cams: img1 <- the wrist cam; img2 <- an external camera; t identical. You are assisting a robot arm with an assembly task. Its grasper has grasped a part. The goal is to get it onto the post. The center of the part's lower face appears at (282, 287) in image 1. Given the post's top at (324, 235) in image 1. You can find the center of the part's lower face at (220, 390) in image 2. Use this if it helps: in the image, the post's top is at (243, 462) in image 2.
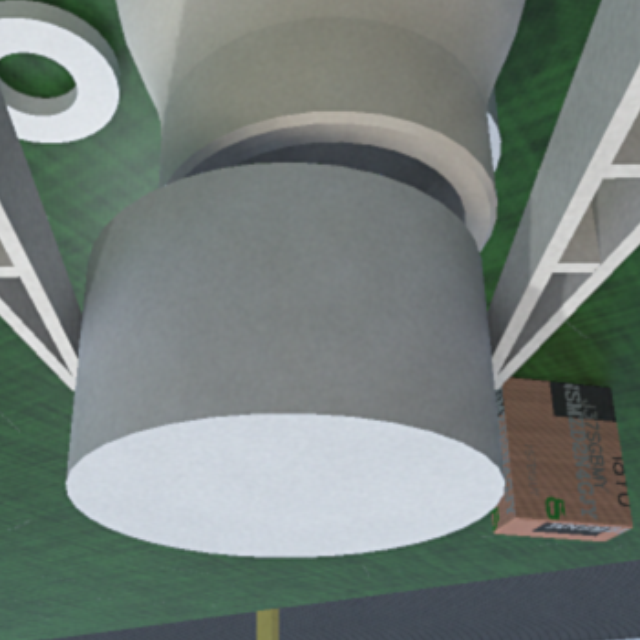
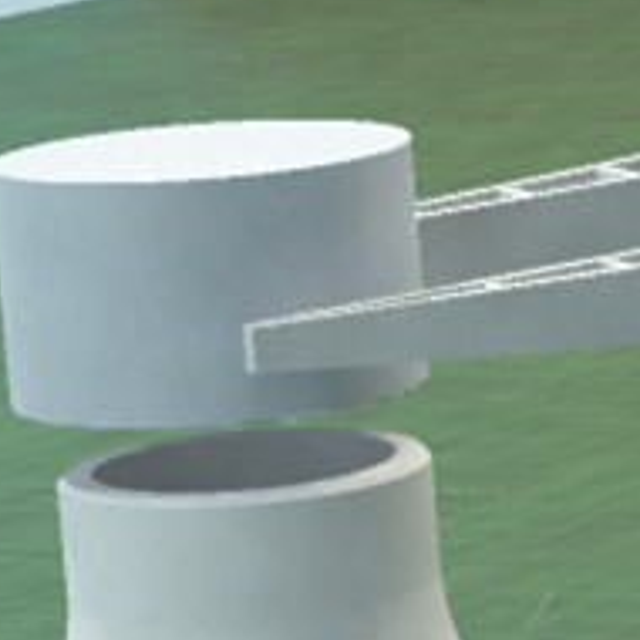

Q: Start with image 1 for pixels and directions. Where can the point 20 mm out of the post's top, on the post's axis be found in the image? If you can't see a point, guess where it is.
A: (327, 382)
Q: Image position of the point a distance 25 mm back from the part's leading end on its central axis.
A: (283, 485)
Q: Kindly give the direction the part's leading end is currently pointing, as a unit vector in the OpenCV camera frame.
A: [0.01, -0.92, 0.40]
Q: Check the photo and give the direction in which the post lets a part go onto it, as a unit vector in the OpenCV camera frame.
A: [0.02, -0.92, 0.40]
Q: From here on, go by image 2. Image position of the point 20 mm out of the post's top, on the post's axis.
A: (228, 282)
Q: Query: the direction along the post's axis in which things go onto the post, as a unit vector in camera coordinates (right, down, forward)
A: [0.06, 0.97, 0.23]
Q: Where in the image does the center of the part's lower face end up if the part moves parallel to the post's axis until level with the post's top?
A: (226, 455)
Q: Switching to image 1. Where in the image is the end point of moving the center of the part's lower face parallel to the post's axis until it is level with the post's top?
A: (282, 235)
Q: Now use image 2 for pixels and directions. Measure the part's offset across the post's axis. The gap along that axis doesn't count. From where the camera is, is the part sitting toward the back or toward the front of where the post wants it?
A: back
